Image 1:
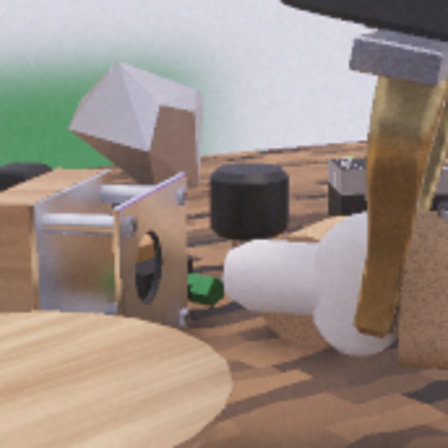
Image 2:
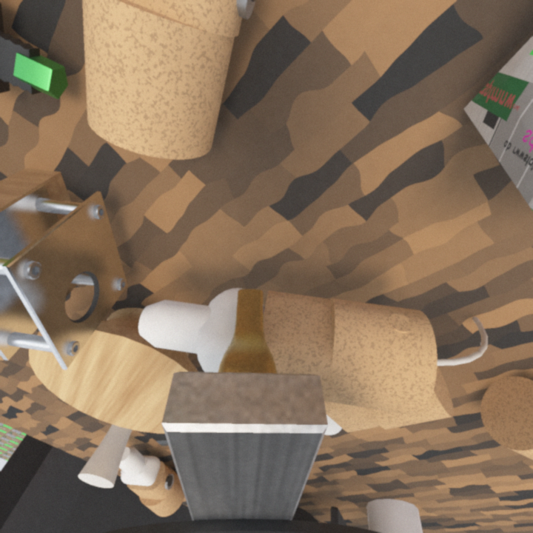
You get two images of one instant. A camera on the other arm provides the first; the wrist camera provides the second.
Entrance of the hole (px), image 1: [149, 267]
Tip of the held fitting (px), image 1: [230, 273]
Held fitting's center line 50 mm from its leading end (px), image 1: [435, 289]
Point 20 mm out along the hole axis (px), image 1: [223, 272]
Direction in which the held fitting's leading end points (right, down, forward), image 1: [-0.98, -0.10, 0.17]
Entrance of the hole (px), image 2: [83, 297]
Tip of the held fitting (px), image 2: [146, 320]
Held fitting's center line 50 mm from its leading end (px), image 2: [280, 340]
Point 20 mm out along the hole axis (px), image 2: [135, 304]
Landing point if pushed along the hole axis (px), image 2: [85, 311]
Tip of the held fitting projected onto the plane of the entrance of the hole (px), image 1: [140, 267]
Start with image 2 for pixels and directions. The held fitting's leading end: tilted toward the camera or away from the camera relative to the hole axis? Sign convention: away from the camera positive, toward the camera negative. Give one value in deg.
0
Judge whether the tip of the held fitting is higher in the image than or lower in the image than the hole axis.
Lower
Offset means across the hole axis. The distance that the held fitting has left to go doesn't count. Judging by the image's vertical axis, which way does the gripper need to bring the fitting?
Up
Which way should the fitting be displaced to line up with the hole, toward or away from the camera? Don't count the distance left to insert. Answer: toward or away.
toward
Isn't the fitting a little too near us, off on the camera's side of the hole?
No
